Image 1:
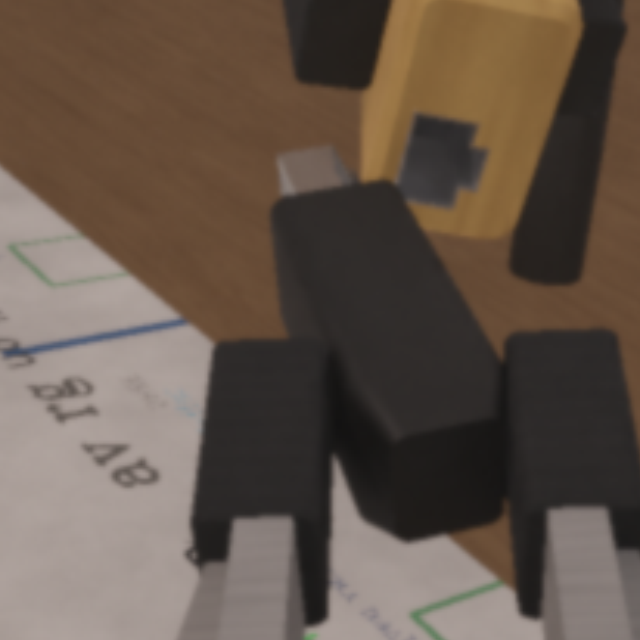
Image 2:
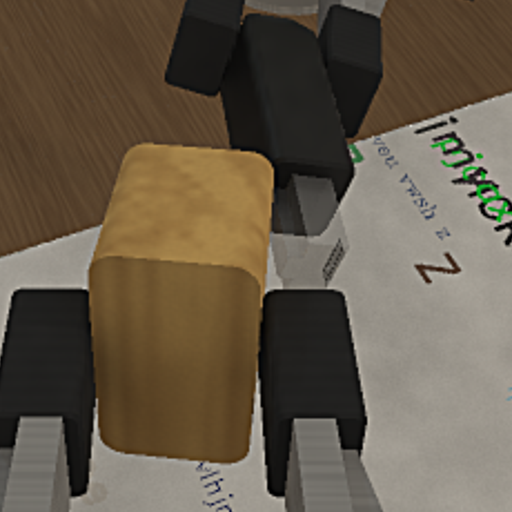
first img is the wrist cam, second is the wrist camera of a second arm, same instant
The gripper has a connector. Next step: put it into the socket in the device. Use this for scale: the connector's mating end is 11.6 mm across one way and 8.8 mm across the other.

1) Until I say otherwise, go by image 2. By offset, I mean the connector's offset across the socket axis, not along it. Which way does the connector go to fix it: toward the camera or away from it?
Toward the camera, 2.4 mm.

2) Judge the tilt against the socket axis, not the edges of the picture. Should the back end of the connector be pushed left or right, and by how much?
Right, 13°

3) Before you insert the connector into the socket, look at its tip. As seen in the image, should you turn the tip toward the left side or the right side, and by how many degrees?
The left side, 13 degrees

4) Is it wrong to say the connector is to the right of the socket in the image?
No

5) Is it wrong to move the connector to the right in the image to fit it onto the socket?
Yes

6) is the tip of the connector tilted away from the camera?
yes

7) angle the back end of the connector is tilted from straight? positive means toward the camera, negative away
+10°

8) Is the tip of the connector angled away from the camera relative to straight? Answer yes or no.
yes
